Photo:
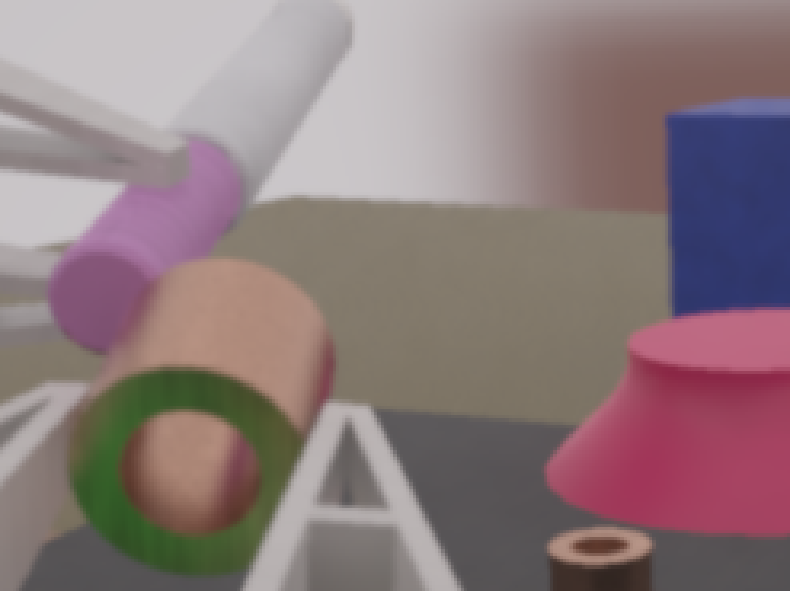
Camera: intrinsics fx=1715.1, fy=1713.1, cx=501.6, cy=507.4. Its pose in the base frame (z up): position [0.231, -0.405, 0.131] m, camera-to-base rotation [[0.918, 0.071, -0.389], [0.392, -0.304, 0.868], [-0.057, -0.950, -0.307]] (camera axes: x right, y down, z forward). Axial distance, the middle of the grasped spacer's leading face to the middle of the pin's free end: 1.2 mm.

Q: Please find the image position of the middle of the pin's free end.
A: (104, 302)
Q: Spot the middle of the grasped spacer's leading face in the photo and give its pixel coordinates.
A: (227, 357)
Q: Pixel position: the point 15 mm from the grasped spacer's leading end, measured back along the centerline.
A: (202, 435)
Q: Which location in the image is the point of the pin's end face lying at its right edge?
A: (156, 302)
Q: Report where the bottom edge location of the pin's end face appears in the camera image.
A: (110, 351)
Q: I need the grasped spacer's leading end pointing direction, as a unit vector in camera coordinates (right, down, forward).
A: [0.00, -0.52, 0.86]
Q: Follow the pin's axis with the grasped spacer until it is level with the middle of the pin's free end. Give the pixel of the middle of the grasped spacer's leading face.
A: (229, 352)
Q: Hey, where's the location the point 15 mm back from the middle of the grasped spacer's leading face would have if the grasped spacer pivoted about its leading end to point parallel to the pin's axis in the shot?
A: (195, 419)
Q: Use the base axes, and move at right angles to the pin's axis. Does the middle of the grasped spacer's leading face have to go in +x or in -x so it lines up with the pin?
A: -x
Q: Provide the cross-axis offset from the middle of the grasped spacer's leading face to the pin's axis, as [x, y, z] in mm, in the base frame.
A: [-9.9, -4.5, 5.4]
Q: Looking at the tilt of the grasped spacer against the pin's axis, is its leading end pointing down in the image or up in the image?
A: up
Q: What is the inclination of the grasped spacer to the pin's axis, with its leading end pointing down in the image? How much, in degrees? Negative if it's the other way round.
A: -6
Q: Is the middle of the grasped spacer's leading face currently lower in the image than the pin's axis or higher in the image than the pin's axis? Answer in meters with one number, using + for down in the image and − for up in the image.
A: 0.0048
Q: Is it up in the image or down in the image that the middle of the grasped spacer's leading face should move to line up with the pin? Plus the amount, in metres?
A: 0.0048 m up
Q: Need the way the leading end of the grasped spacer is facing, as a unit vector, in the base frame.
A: [-0.37, 0.90, 0.23]
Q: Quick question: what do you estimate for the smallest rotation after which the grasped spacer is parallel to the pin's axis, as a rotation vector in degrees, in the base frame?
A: [-6, -2, -2]
